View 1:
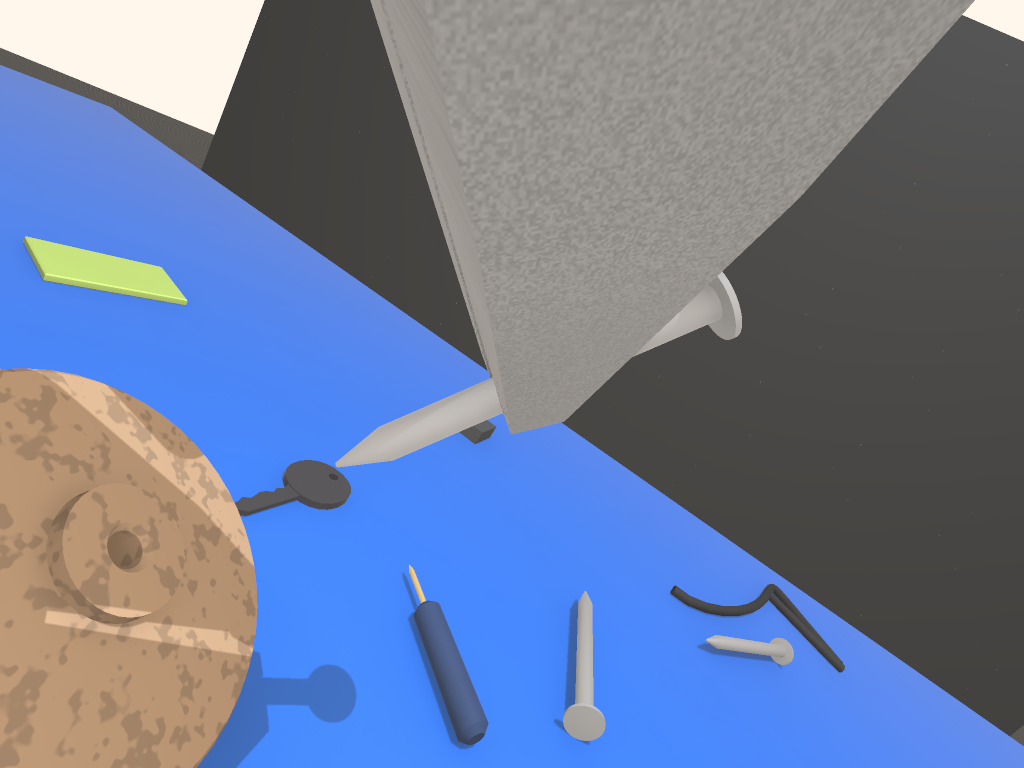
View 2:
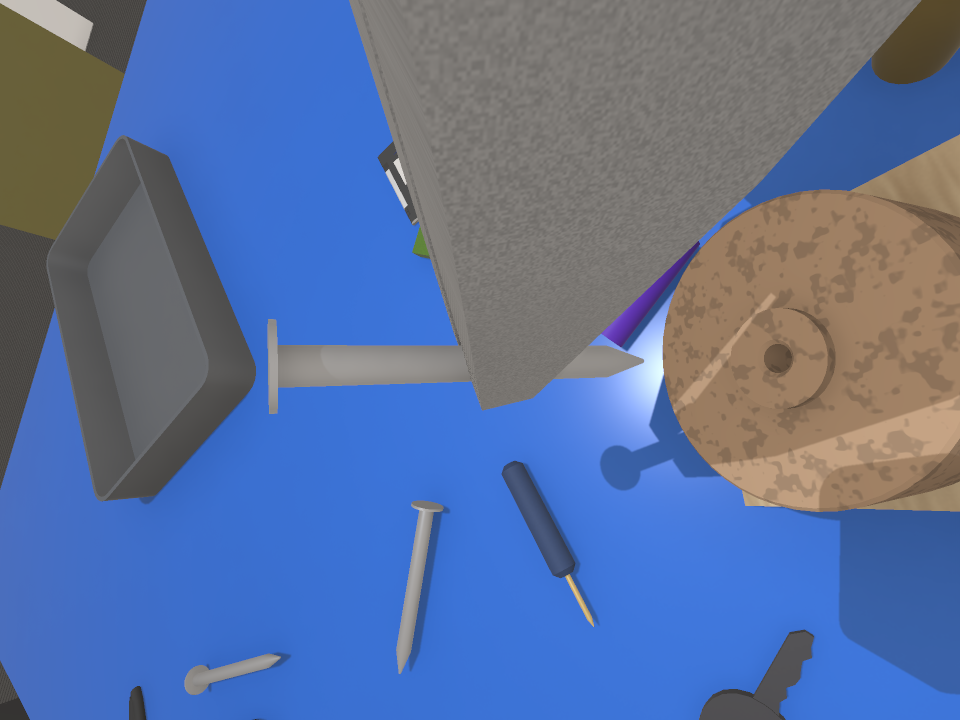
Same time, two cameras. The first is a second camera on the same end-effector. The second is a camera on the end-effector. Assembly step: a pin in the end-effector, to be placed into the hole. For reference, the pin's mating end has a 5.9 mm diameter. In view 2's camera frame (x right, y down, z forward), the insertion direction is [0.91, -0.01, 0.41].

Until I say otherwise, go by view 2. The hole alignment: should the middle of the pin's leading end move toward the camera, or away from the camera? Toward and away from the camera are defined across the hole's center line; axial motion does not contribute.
Toward
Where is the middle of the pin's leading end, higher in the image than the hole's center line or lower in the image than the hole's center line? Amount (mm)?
0 mm
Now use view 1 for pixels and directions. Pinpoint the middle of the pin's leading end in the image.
[336, 465]
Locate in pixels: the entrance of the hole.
[130, 547]
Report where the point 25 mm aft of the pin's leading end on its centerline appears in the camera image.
[477, 403]
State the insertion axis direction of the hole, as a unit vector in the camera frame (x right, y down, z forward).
[-0.92, 0.40, 0.04]
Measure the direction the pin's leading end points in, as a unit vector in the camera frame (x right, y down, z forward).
[-0.92, 0.40, 0.04]
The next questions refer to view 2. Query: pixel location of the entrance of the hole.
[774, 358]
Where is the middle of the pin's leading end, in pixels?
[642, 360]
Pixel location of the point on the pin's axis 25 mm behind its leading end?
[530, 362]
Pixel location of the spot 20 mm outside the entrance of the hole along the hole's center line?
[710, 359]
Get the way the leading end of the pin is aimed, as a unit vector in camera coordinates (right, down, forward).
[0.91, -0.01, 0.41]
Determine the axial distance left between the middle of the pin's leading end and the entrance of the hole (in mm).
37
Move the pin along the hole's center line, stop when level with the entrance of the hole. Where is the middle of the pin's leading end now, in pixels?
[769, 359]
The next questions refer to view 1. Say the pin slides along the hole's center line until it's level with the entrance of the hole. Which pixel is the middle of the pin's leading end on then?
[134, 552]
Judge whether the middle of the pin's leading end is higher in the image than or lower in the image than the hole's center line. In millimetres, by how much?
1 mm lower
